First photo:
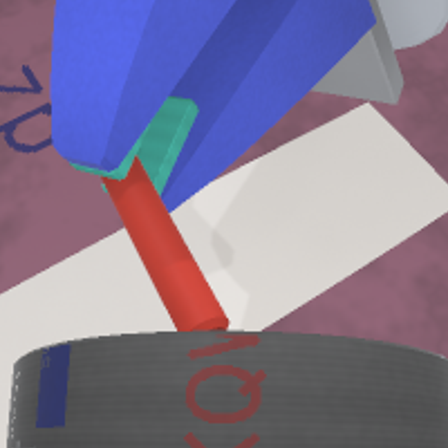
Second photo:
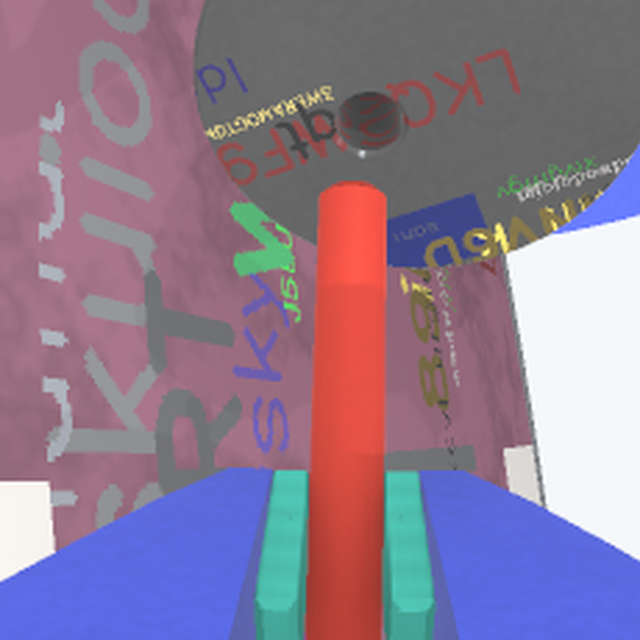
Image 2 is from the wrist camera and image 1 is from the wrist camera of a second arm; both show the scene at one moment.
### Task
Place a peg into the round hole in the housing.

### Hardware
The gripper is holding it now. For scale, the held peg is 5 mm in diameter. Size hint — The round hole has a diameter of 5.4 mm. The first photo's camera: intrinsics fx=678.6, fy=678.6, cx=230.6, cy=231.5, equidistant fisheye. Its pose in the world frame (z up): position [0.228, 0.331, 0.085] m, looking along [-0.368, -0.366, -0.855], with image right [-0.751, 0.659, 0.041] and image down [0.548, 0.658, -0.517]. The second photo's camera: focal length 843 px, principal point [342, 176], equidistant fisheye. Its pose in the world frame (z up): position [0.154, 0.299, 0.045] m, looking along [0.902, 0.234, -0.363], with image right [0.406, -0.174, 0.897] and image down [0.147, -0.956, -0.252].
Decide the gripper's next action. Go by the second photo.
Swing the peg's back end 30° to the near side, pivoting on its tip. Move the peg 1.3 mm right and 2.1 mm to the near side. Then slide it straight in.
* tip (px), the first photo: [209, 338]
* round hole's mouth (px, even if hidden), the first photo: [223, 395]
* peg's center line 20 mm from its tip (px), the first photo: [134, 195]
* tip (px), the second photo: [352, 190]
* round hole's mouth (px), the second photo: [369, 124]
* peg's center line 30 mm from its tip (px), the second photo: [343, 609]
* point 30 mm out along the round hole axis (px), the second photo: [377, 431]
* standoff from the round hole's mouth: 6.0 mm
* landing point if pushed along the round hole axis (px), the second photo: [352, 147]
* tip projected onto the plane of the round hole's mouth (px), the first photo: [208, 398]
